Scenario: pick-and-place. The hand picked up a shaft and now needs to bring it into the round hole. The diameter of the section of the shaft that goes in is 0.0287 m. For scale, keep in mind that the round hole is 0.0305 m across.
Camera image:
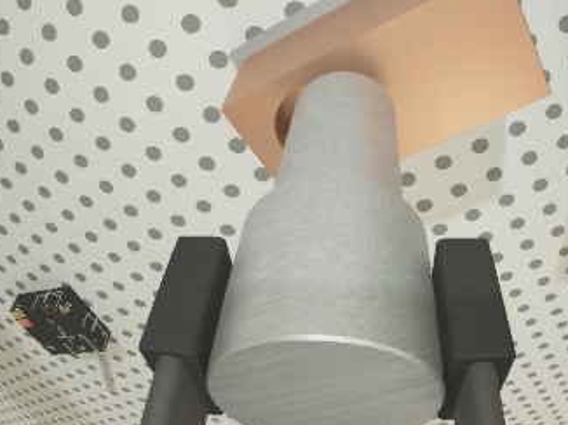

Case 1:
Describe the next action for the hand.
Swing the shaft's back end 2.1° right, pivoting on its tip. Shift the shaft 5.8 mm left and 7.9 mm away from the camera. Then guide it straight in.
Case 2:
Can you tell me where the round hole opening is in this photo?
[324, 127]
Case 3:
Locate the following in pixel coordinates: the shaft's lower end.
[344, 117]
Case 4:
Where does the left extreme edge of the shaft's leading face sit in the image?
[294, 114]
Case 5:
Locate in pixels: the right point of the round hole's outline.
[373, 129]
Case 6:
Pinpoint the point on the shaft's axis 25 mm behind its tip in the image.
[340, 169]
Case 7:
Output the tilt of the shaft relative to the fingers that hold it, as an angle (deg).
0.0
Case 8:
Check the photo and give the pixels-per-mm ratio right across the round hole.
3.3
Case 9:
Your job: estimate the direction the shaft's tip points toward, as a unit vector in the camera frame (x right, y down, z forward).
[-0.02, -0.63, 0.78]
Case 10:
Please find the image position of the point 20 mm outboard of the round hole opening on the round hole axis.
[321, 165]
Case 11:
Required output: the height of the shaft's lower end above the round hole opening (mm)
7.5
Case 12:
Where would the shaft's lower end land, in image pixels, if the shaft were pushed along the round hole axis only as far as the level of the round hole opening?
[344, 105]
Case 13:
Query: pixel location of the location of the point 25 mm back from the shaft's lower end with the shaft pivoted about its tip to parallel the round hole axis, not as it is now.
[344, 169]
